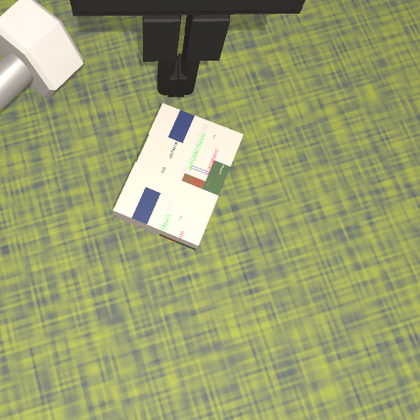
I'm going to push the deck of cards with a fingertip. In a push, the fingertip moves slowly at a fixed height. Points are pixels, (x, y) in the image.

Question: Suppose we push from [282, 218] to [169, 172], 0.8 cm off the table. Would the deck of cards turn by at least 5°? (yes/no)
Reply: no
